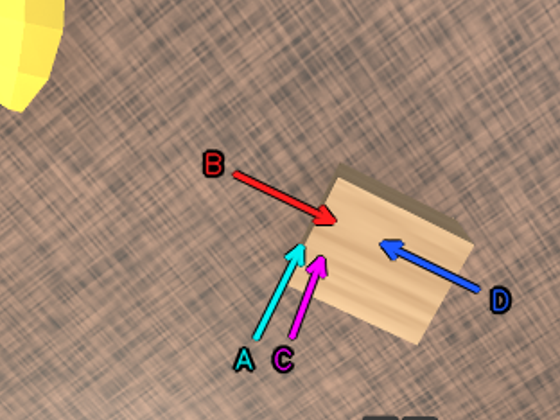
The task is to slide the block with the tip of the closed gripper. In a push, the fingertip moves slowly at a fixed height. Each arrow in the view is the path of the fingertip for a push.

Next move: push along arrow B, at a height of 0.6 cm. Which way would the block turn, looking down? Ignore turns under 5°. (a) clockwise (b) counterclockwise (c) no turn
c
